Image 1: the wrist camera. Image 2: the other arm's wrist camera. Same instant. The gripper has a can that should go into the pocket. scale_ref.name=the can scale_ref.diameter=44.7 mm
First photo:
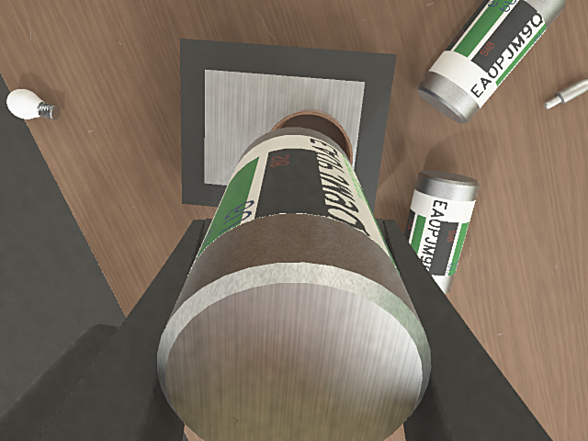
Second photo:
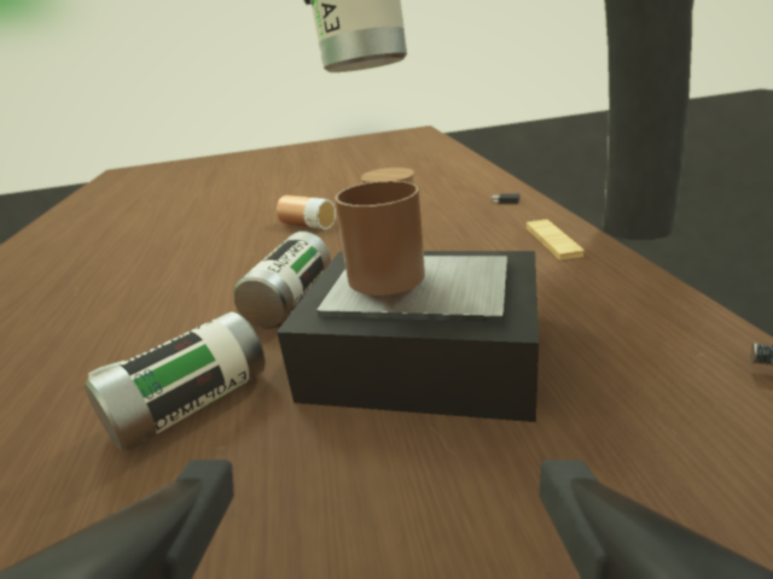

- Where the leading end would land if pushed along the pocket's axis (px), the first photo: [303, 158]
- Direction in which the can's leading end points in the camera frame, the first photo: [0.00, -0.44, 0.90]
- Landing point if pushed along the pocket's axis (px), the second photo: [380, 192]
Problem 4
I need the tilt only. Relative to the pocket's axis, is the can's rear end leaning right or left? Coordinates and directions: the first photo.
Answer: Right
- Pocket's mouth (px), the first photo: [307, 158]
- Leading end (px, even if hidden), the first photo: [293, 185]
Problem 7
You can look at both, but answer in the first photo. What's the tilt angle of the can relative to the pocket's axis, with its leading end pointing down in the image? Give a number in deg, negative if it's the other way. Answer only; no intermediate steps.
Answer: -8
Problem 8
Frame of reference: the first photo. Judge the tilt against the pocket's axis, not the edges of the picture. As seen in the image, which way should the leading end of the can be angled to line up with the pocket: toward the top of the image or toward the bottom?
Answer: bottom
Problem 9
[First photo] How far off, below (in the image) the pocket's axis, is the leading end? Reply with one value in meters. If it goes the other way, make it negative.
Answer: 0.0002
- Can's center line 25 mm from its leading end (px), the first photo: [293, 213]
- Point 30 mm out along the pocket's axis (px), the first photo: [304, 167]
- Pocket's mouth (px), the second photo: [376, 192]
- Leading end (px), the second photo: [365, 65]
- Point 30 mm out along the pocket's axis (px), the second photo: [370, 140]
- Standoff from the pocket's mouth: 0.0684 m
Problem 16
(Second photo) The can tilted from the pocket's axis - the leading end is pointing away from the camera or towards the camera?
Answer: Towards
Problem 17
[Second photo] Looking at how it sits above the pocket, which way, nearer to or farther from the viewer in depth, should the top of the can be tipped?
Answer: Toward the viewer
